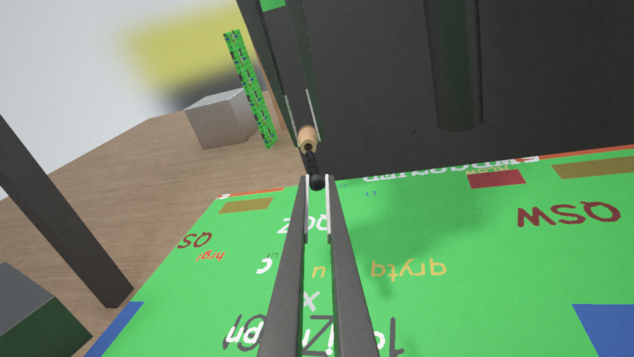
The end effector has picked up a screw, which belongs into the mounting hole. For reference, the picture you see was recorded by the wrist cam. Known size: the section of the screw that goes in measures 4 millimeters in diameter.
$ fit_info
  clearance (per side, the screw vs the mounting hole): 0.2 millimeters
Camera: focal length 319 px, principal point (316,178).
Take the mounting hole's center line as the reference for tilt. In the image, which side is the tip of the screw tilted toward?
Left
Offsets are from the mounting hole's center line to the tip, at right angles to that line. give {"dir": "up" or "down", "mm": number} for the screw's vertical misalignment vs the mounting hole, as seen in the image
{"dir": "up", "mm": 3.9}
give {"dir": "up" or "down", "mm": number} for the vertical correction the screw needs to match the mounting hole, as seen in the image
{"dir": "down", "mm": 3.9}
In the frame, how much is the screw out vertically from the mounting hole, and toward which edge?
3.9 mm, toward the top edge
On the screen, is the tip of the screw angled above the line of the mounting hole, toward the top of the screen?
Yes
